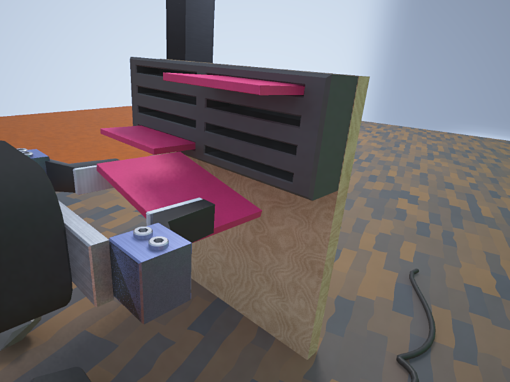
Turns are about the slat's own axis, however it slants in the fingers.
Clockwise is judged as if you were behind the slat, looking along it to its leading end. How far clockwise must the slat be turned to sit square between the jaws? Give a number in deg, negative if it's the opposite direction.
-13
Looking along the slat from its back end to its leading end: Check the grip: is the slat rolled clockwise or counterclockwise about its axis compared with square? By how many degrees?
clockwise, 13°
